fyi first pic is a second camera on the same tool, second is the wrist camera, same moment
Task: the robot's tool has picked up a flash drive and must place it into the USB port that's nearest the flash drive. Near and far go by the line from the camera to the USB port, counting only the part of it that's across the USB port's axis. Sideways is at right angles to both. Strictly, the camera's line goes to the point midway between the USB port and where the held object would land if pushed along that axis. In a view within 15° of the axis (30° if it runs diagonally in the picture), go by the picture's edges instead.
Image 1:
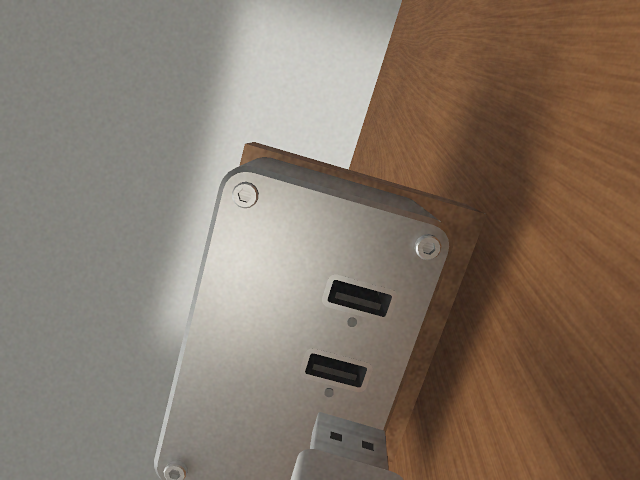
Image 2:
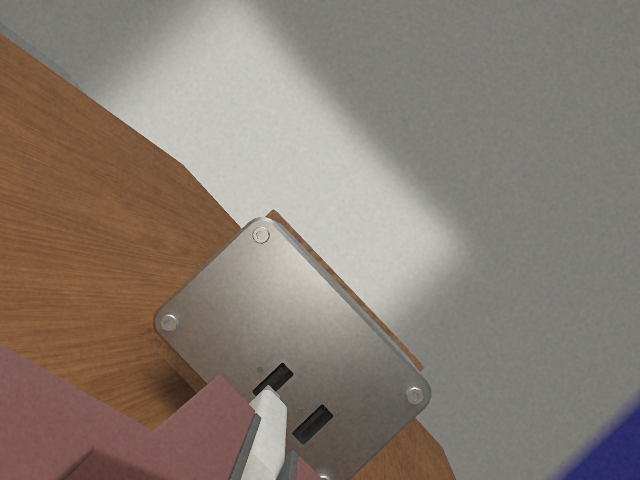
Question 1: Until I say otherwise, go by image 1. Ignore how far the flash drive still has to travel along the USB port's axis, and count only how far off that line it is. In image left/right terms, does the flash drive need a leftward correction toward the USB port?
Yes

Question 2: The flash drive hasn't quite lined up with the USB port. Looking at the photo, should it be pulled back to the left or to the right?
It should be pulled back to the left.

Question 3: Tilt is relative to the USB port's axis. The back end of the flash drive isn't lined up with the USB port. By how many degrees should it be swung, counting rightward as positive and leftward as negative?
+4°

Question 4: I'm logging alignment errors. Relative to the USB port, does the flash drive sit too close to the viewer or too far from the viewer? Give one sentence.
It sits too far from the viewer.

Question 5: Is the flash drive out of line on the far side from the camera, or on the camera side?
On the far side from the camera, 1.5 mm.

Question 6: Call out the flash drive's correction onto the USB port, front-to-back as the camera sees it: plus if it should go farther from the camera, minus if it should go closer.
-1.5 mm
